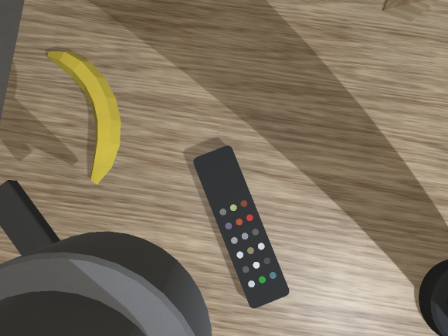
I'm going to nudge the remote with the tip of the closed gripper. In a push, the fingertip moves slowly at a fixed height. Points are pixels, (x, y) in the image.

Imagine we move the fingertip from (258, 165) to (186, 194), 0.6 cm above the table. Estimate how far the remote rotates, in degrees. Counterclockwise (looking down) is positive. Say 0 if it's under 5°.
39
